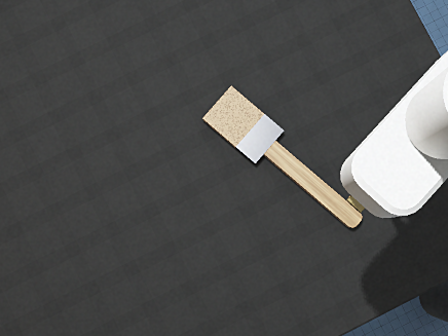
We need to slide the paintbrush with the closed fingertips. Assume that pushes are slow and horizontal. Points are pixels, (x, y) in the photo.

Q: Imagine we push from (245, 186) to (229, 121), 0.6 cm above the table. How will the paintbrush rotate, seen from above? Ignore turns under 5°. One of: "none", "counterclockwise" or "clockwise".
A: clockwise
